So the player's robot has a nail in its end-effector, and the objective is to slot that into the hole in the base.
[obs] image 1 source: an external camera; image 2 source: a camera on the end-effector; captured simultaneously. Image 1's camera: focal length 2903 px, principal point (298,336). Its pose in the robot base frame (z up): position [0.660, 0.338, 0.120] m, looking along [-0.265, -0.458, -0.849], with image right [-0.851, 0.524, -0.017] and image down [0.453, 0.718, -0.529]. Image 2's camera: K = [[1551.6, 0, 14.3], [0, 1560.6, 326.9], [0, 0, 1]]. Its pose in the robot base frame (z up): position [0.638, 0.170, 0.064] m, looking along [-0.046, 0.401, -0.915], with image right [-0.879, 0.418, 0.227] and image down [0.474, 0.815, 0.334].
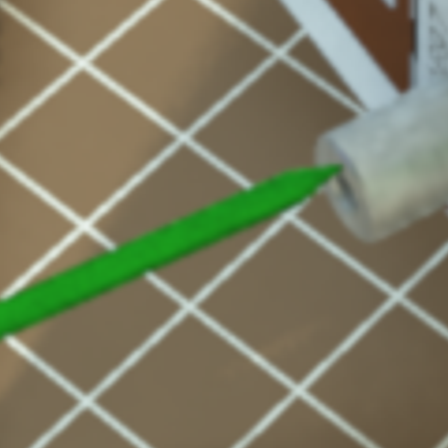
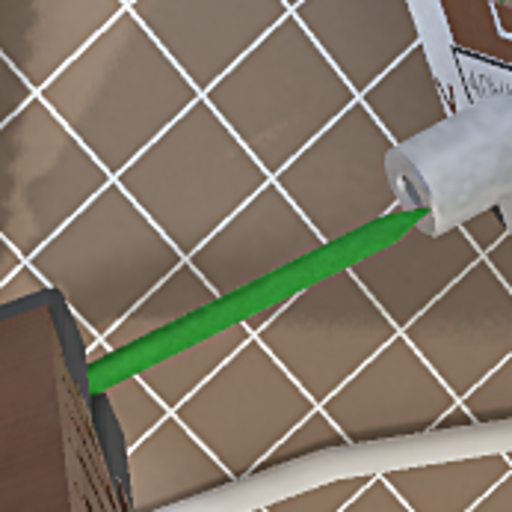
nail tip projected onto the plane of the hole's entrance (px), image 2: (430,207)
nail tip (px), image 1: (342,165)
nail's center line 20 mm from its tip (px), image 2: (230,309)
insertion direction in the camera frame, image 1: [0.85, -0.45, 0.26]
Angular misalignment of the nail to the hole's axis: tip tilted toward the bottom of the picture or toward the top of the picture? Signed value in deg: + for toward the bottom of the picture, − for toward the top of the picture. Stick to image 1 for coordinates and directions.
+3
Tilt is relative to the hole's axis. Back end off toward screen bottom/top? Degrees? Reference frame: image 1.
Toward screen top, 3°
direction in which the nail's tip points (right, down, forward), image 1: [0.87, -0.41, 0.26]
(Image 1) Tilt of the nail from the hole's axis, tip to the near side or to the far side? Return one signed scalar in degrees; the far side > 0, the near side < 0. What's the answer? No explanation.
0
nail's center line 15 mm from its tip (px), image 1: (164,246)
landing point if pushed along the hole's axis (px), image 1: (344,164)
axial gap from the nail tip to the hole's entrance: 0 mm
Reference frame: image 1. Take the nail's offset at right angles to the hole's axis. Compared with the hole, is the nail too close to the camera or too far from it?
Too close
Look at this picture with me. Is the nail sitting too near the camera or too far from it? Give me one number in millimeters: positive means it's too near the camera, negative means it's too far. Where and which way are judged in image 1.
+3 mm
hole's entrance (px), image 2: (409,194)
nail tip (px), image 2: (428,208)
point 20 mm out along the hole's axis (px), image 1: (113,310)
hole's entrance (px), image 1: (343,191)
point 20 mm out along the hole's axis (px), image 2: (217,299)
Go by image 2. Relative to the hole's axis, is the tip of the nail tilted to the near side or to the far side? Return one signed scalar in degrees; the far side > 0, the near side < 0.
+2
